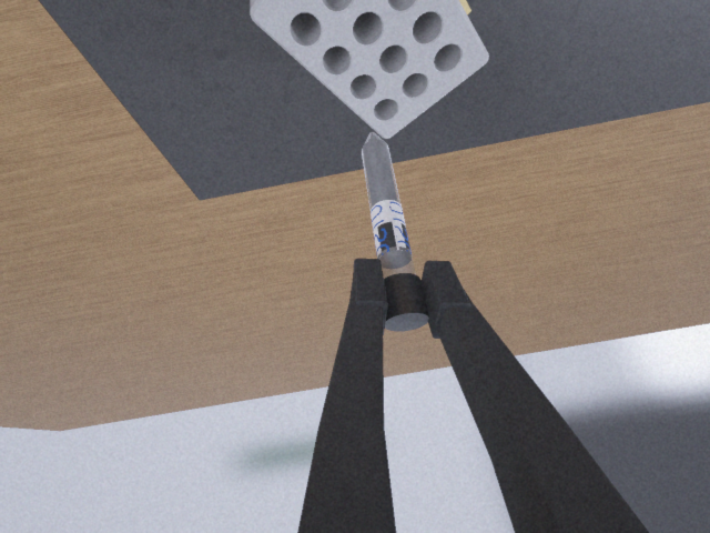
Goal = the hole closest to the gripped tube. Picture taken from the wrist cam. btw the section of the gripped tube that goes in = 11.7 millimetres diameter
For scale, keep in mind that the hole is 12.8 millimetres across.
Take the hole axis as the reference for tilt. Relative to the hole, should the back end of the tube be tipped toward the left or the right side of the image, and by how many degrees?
Toward the right side, 2 degrees
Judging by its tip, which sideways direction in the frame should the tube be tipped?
Left
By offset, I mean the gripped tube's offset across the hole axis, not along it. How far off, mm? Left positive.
1.0 mm
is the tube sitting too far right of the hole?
no
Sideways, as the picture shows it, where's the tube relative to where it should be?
Too far left
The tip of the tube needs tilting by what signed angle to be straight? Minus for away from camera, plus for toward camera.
+3°
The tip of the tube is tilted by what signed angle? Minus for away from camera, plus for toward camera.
-3°
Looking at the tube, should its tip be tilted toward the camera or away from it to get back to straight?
toward
